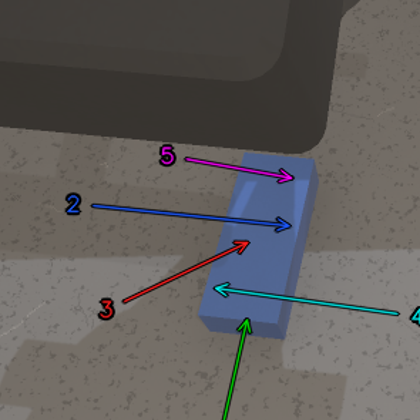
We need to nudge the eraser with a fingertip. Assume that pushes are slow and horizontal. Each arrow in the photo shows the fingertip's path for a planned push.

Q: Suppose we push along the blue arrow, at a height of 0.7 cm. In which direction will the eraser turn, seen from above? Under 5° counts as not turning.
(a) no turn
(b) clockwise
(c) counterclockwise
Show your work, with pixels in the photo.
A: The push goes from (92, 205) to (288, 225).
In the photo, it goes mostly right.
The center of mass is at (263, 242).
The push's line passes above the center of mass.
Pushing right, above the center of mass, turns it clockwise.
Answer: b
